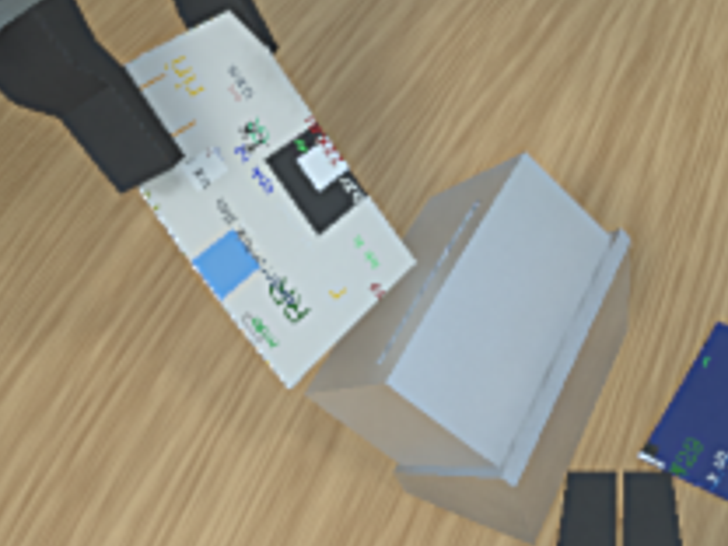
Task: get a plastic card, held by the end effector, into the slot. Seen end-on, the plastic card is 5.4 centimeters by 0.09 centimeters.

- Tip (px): (356, 321)
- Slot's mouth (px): (431, 276)
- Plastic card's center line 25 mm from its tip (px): (297, 242)
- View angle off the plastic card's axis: 80°
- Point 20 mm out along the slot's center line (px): (374, 226)
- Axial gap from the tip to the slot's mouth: 7.4 mm
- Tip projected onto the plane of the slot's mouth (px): (377, 338)
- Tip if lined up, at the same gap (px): (410, 258)
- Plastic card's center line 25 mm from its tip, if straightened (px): (282, 259)
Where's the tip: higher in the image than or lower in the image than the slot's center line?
Lower
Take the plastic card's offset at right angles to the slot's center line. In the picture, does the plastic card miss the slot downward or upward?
It misses downward in the picture.
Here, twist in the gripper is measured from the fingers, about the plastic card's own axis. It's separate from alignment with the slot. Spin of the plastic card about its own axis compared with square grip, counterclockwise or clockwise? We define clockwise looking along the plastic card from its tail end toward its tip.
Clockwise
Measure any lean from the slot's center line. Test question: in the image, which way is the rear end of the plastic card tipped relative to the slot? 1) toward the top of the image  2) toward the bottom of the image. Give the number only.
1
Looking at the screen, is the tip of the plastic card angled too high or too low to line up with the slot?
Too low
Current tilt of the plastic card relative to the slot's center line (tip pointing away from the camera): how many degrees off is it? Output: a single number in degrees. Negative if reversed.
-6
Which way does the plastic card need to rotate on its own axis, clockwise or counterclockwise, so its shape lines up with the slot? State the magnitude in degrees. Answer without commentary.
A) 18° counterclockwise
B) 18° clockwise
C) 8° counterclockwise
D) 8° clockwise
D
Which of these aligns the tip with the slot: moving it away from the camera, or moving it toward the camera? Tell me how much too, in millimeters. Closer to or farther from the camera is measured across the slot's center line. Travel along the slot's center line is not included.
Hard to tell from this view: probably between 9.0 mm toward and 4.0 mm away. I'd look again from closer, or from another side.
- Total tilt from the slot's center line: 14°
